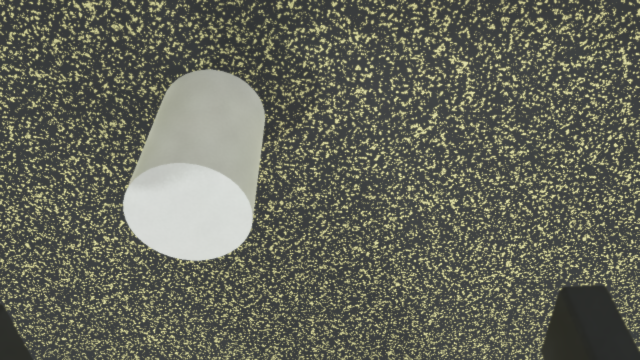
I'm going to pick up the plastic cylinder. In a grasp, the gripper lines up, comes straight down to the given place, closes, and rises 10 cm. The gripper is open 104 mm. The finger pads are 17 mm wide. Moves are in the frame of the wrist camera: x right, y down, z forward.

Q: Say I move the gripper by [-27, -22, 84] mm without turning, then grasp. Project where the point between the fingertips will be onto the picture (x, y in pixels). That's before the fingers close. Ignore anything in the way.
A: [218, 202]

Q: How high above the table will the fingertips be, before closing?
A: 20 mm

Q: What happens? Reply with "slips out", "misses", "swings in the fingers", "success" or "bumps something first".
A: slips out
